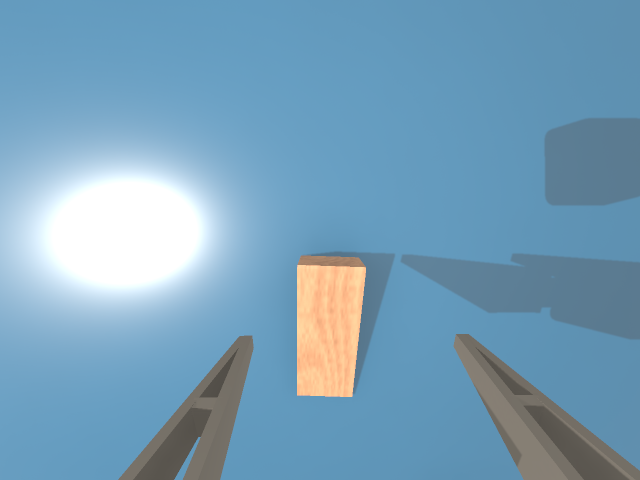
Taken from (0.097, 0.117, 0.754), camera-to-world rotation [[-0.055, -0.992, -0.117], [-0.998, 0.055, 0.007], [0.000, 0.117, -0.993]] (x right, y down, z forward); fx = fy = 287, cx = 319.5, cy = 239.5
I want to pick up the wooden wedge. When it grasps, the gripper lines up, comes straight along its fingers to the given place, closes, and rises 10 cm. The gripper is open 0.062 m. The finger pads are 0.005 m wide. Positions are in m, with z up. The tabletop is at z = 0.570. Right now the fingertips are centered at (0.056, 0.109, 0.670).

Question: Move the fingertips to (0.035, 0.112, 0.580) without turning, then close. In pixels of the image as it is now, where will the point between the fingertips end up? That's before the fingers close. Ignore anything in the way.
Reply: (334, 306)

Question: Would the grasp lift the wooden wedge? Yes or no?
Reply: Yes

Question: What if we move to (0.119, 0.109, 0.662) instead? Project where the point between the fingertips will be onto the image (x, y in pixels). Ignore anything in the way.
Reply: (342, 134)

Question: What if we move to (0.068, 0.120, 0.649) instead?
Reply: (316, 285)
